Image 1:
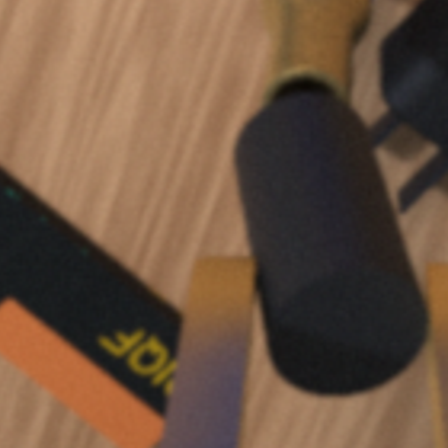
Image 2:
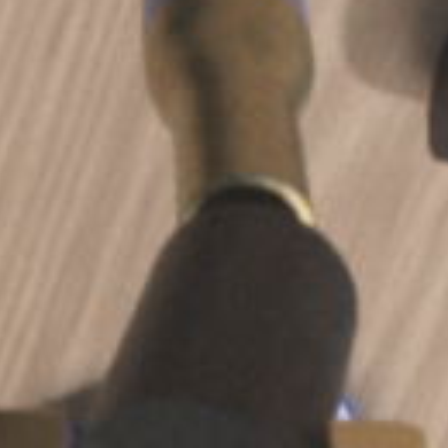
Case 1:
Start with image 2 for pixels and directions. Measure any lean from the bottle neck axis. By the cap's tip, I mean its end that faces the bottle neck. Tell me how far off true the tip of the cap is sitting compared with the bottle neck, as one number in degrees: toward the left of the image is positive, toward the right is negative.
-12°
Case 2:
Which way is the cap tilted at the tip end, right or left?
Right
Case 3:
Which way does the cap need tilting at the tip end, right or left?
Left
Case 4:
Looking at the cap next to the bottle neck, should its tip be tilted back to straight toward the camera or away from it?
Its tip should be tilted back toward the camera.
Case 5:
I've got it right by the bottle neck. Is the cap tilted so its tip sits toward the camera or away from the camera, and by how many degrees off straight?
Tip away from the camera, 7°
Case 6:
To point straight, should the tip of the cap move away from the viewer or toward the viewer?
toward
